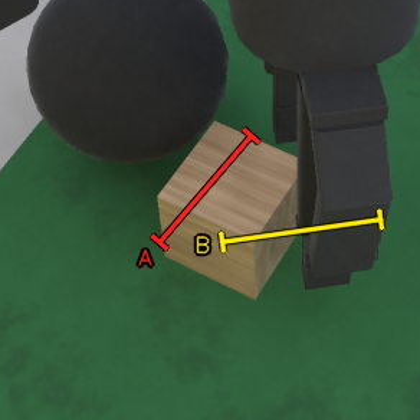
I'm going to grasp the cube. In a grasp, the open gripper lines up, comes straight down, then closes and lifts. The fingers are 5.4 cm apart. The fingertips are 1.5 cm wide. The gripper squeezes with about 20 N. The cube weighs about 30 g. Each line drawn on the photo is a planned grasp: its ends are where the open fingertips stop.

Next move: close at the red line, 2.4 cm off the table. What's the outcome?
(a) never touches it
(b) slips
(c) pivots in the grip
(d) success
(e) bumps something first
d
